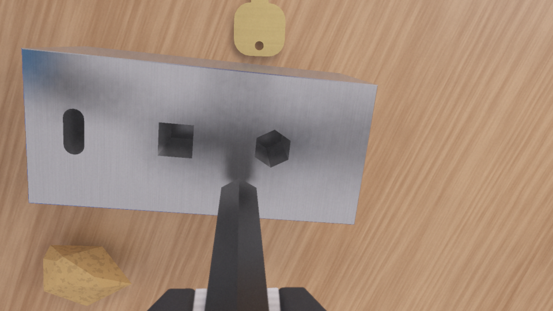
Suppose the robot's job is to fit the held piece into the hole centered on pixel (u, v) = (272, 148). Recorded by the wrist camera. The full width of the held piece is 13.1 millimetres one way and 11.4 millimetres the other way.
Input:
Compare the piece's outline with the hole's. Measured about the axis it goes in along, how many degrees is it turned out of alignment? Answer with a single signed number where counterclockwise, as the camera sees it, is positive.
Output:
+3.9 degrees

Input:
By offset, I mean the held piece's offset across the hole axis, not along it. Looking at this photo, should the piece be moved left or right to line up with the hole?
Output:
It should be moved right.

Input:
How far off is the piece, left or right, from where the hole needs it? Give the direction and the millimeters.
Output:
13 mm left

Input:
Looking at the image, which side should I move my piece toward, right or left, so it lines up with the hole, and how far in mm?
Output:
Right, 13 mm

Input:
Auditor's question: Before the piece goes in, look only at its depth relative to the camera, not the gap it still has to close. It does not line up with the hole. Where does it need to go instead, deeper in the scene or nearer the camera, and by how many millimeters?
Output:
Nearer the camera, 11 mm

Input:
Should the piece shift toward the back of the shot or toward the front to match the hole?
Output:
Toward the front
